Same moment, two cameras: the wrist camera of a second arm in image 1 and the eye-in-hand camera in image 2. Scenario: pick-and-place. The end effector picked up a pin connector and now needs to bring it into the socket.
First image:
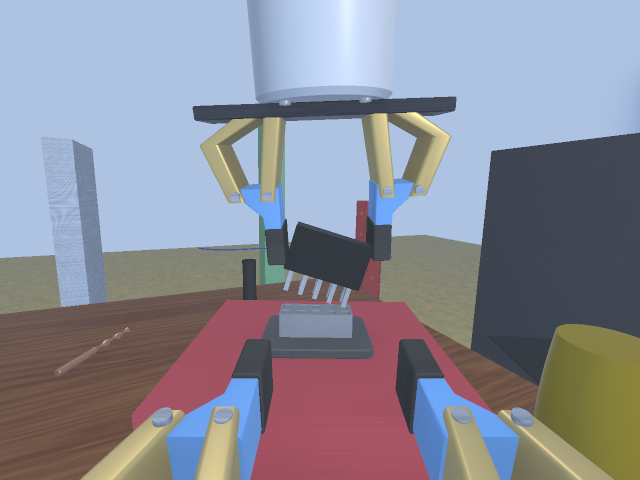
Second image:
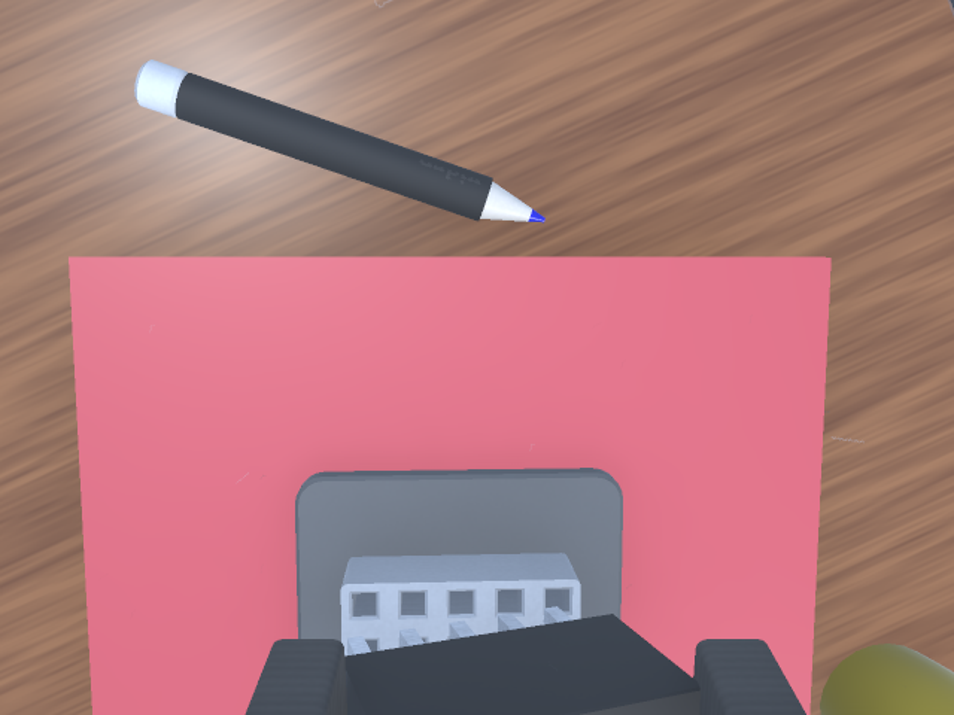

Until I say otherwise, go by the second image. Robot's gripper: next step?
Swing the pin connector's rear end 17° left, pivoting on its leading end. Move the pin connector 1.1 mm right and 0.6 mm closer to the camera. Then guide it straight in.
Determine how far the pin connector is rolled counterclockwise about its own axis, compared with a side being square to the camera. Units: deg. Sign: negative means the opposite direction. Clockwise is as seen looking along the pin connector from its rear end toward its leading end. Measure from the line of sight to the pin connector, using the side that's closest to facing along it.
-33
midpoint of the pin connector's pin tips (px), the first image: x=314, y=295
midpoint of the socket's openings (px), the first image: x=316, y=309
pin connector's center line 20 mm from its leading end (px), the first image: x=325, y=261
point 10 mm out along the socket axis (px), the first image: x=316, y=291
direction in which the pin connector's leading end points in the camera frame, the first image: [-0.30, 0.94, 0.15]
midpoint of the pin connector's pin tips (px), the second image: x=456, y=653
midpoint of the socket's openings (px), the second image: x=461, y=626
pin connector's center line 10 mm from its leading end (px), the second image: x=478, y=683
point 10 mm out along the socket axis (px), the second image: x=464, y=654
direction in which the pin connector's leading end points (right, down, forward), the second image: [-0.34, -0.11, 0.93]
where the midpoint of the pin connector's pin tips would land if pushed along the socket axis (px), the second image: x=455, y=631
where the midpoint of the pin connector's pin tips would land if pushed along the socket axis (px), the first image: x=314, y=309
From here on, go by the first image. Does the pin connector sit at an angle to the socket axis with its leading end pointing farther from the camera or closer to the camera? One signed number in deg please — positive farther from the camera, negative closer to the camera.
0
